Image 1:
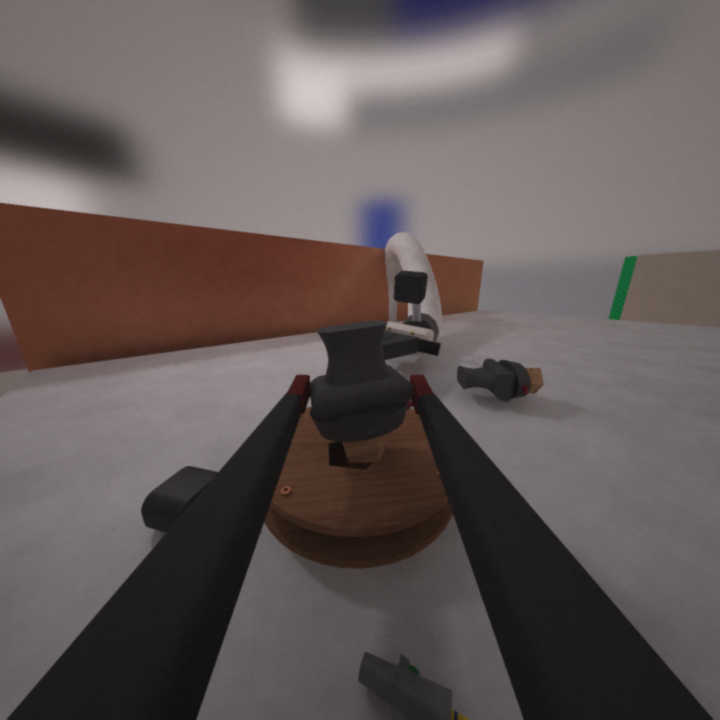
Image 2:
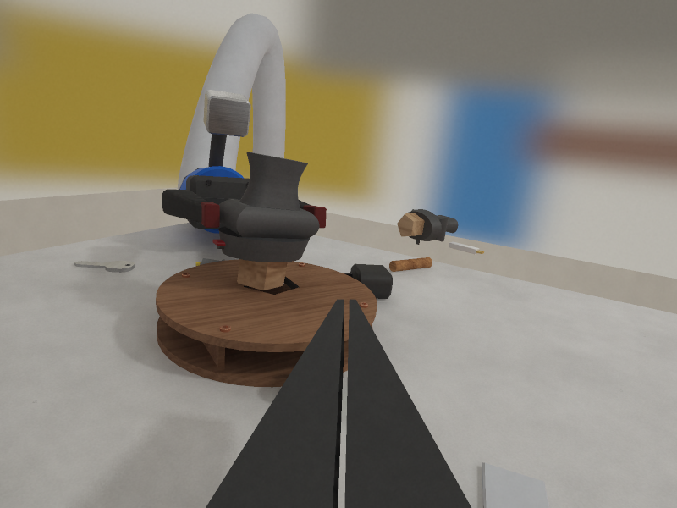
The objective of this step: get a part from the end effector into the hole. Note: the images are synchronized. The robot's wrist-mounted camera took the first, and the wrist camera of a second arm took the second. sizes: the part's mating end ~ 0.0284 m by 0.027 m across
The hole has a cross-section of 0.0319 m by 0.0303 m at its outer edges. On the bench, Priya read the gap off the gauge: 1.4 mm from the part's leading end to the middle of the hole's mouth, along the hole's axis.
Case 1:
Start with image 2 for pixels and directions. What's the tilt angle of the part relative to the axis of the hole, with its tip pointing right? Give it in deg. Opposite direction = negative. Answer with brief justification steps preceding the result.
Tip at (259, 282)
50 mm back along its center line: (271, 202)
If it were straight, that would be at (263, 201)
The difference has a component of 7.6 px right
At about 1.74 px/mm, that's 7.6 / 1.74 = 4.4 mm
Its top leans asin(4.4 / 50) = 5° that way, so its tip points left
Final answer: -5
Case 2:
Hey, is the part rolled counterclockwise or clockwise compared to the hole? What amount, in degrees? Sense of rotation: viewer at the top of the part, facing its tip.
counterclockwise, 5°
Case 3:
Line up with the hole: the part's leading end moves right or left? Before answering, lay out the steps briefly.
Tip at (259, 282), hole at (271, 283)
Gap along the axis ≈ 1.4 mm
Pushed straight in, it lands at (259, 284)
Its miss has a component of 12.0 px left
Scale that way ≈ 1.63 px/mm
Offset = 12.0 / 1.63 = 7.4 mm
Final answer: right
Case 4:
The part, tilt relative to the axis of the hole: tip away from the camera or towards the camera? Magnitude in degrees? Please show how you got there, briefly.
If it were straight, the part would be seen about 69° from end-on
It's seen about 72° from end-on
Its top leans 72 - 69 = 3° away from the camera, so its tip points towards the camera
Final answer: towards, 3°
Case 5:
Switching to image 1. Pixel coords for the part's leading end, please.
(365, 449)
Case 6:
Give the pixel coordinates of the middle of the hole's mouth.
(352, 451)
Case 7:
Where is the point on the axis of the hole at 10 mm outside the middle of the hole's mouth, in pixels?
(352, 437)
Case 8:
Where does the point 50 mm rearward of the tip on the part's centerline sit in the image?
(357, 372)
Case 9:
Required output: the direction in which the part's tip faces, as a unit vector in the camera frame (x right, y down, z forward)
[0.10, 0.95, 0.29]
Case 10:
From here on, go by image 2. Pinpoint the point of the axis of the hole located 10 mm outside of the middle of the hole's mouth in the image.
(272, 268)
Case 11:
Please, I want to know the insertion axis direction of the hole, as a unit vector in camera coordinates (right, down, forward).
[-0.11, 0.96, 0.27]
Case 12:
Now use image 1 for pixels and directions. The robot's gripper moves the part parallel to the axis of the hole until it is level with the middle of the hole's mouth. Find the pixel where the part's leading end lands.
(365, 451)
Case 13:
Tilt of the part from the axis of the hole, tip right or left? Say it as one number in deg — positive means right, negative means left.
5
